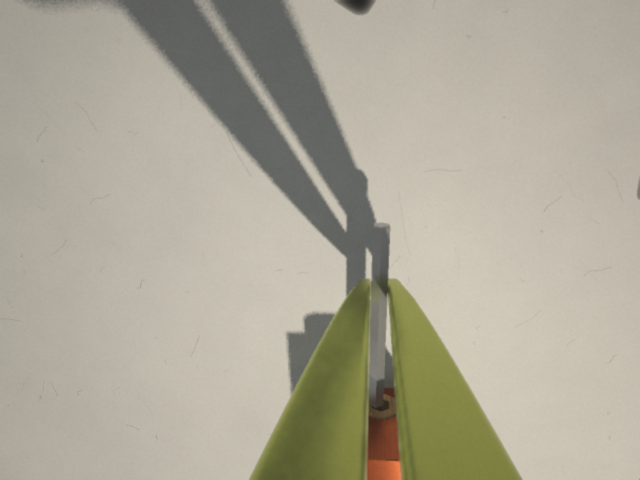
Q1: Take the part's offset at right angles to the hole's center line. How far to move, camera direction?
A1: 1.5 mm away from the camera.

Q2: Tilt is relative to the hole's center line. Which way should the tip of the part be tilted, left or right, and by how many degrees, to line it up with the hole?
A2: Right, 2 degrees

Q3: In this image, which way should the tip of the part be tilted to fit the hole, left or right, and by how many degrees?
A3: Right, 2 degrees

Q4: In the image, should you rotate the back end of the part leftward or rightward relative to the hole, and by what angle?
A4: Leftward, 2°

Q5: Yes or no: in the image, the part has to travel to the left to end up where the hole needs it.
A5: No
